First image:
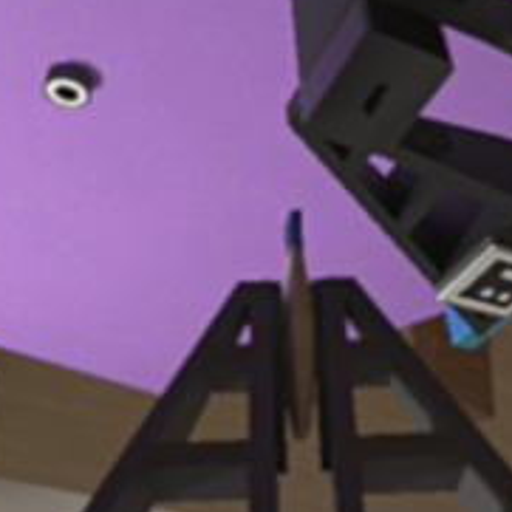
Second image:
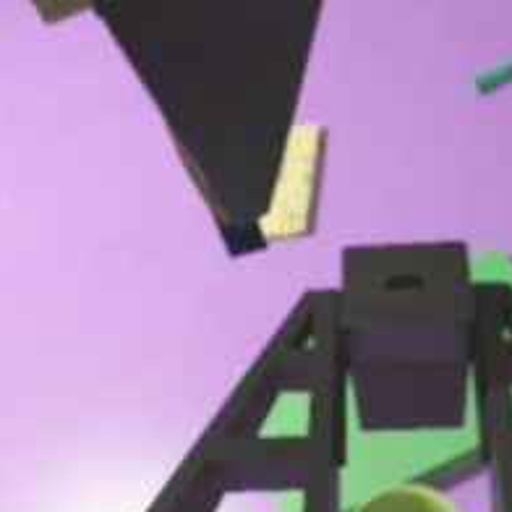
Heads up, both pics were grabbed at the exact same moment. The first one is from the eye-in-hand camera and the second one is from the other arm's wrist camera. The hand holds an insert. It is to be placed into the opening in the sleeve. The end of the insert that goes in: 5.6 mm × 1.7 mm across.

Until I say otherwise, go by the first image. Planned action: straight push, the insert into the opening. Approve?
Not yet. Tilt the insert's back end 2° to the near side, pivoting on its tip. Turn it 14° clockwise, as seen from its back end. Move the insert 14 mm right and 16 mm to the near side. Then push it straight in.
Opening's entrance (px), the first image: [376, 98]
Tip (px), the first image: [292, 218]
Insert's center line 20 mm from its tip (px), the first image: [297, 330]
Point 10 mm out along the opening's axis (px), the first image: [385, 149]
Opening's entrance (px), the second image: [405, 281]
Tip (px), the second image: [248, 250]
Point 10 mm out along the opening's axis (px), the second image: [403, 234]
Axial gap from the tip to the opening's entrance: 5 mm
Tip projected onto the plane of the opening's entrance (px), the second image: [256, 274]
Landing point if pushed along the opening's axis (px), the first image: [290, 193]
